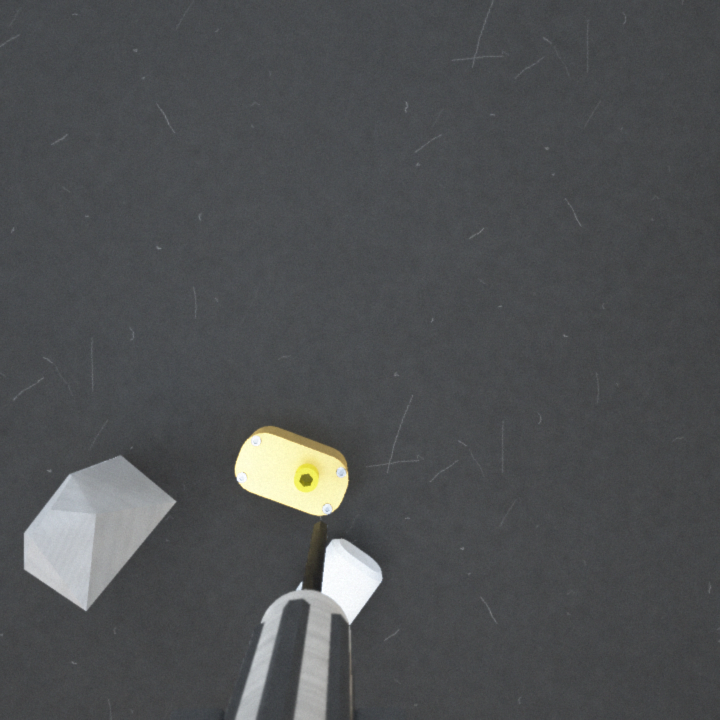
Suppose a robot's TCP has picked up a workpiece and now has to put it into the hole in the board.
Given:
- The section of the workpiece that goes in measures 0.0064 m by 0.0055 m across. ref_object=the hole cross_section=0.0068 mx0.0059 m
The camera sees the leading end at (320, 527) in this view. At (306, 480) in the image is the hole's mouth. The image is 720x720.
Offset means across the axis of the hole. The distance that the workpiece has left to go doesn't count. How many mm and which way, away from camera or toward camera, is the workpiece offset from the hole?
12.5 mm away from the camera.
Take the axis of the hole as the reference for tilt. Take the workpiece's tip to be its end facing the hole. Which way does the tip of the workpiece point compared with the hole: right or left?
Right
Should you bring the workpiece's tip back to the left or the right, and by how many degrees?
The left, 2°
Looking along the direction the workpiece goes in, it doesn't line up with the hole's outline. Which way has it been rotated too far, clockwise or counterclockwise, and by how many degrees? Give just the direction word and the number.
counterclockwise 20
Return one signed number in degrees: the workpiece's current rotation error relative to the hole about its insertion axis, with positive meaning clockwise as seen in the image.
-20
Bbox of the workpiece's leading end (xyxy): [314, 520, 327, 535]
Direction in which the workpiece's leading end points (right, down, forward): [-0.02, -0.01, 1.00]
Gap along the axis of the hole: 23.6 mm
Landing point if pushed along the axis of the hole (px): (322, 508)
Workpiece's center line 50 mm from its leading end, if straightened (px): (316, 588)
